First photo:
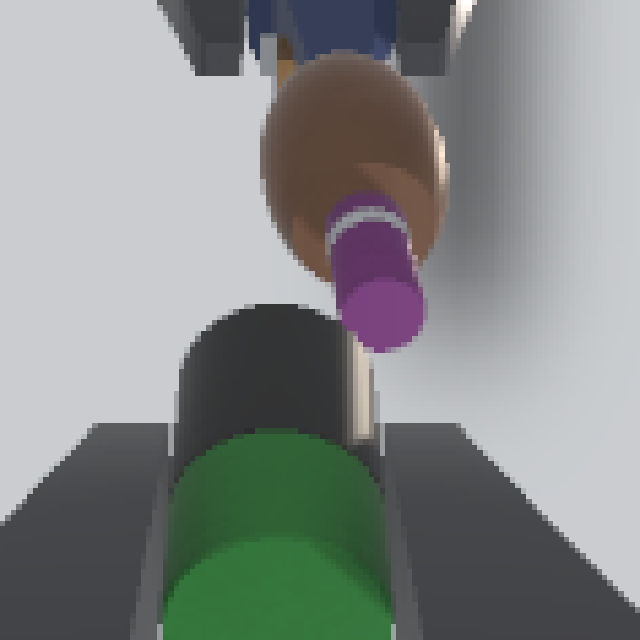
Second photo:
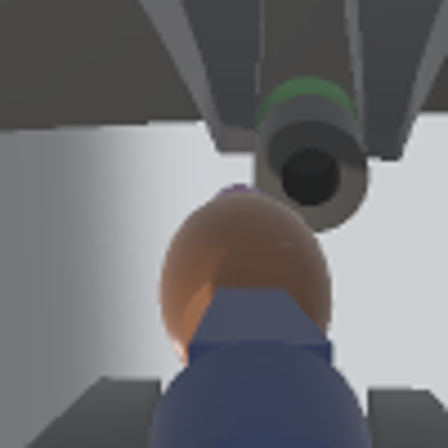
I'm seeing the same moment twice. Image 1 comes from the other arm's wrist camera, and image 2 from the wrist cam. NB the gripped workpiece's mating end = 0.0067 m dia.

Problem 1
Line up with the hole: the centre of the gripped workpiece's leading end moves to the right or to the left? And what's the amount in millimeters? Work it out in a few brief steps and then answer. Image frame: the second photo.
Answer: Leading end at (238,212), hole at (310,177)
Gap along the axis ≈ 11.8 mm
Pushed straight in, it lands at (241,184)
Its miss has a component of 68.8 px to the left
Scale that way ≈ 8.57 px/mm
Offset = 68.8 / 8.57 = 8.0 mm
=> 8.0 mm right
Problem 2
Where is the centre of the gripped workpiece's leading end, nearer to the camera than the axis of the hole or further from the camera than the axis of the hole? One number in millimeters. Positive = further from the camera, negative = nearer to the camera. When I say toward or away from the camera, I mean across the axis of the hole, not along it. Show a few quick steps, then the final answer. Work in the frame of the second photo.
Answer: The second photo: leading end at (238,212), hole at (310,177)
The first photo: leading end at (383,315), hole at (276,388)
Let g be the gap along the axis, d the offset away from the second photo's camera, and s the offset to the right in the second photo
s ≈ -8.0 mm
In the second photo it looks 3.4 mm out along the axis: 0.26 g + 0.96 d + 0.08 s = 3.4
In the first photo it looks 5.5 mm out along the axis: 0.54 g - 0.84 d + 0.01 s = 5.5
Solving: g = 11.9 mm, d = 1.0 mm
=> 1.0
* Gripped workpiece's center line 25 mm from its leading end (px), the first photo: (353,169)
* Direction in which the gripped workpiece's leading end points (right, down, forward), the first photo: [0.05, 0.53, -0.85]
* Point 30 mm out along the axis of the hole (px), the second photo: (315,256)
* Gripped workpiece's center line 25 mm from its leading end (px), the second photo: (245,286)
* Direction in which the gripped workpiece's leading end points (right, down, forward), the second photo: [-0.01, -0.37, 0.93]
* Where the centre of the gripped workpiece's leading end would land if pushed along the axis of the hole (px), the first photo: (391,401)
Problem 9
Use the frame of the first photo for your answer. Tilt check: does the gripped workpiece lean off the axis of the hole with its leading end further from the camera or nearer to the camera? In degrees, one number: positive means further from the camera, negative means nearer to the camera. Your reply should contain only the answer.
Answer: 0
